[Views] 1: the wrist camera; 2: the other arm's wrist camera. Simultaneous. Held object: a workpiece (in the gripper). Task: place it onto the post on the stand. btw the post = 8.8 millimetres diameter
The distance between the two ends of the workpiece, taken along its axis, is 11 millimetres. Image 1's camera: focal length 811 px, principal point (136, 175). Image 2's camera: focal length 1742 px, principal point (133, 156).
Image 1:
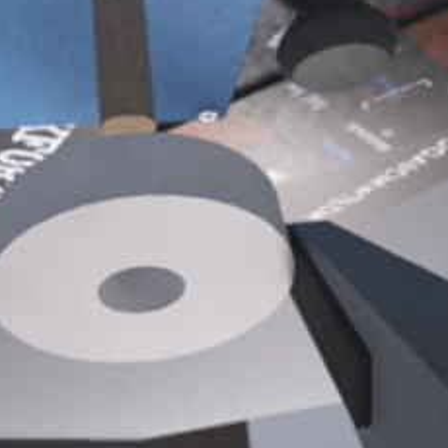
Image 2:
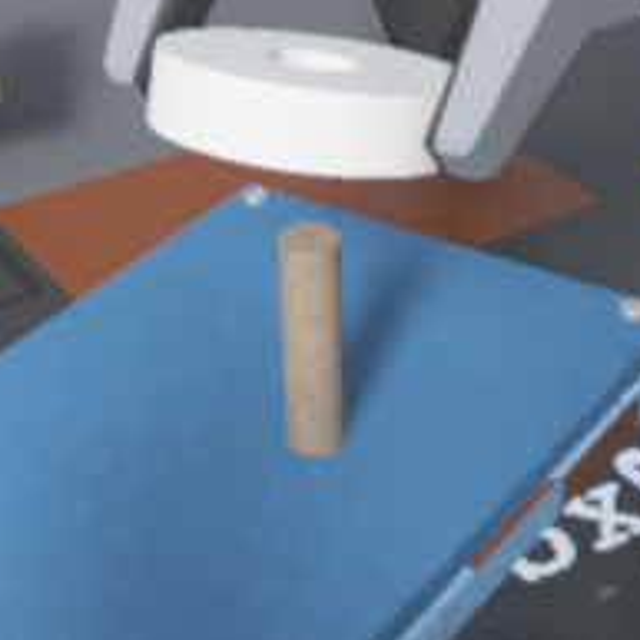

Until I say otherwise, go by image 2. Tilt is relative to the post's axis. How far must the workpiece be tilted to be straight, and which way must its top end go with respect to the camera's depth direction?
13 degrees, top end toward the camera
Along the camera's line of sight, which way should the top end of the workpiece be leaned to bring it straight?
Toward the camera
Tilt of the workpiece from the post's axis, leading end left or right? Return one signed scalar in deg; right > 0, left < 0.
-9
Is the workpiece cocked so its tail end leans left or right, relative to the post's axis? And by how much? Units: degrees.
9° right
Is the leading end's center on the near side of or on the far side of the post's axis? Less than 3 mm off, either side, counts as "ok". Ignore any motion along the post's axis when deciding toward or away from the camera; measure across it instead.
ok
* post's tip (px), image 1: (127, 128)
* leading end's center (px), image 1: (135, 228)
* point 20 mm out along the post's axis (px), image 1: (137, 250)
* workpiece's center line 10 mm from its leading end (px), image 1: (141, 286)
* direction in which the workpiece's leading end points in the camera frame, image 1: [-0.08, -0.77, 0.64]
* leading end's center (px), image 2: (302, 136)
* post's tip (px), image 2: (309, 237)
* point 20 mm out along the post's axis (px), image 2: (305, 110)
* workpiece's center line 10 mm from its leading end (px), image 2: (312, 65)
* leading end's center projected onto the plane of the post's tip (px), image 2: (306, 239)
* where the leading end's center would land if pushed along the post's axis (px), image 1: (127, 130)
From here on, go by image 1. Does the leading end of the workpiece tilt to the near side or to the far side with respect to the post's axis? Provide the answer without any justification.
far side
